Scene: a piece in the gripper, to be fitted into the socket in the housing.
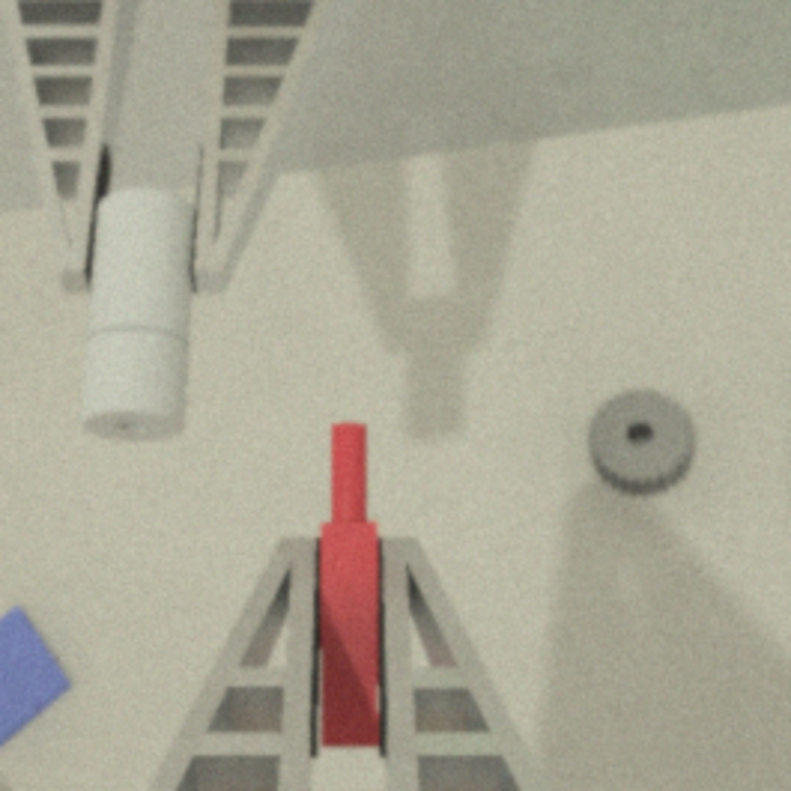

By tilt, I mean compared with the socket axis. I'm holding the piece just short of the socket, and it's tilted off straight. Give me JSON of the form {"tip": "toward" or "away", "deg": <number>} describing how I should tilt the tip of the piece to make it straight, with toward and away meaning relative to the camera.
{"tip": "away", "deg": 13}
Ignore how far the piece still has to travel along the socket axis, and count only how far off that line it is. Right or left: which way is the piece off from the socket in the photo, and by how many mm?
Right, 30.0 mm
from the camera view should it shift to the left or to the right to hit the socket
to the left
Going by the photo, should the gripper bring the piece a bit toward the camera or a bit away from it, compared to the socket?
A bit away from the camera, 42.6 mm.
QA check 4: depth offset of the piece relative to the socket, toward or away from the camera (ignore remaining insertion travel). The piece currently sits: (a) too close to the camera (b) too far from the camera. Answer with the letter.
a
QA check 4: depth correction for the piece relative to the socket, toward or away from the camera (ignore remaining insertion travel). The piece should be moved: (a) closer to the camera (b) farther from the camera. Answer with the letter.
b
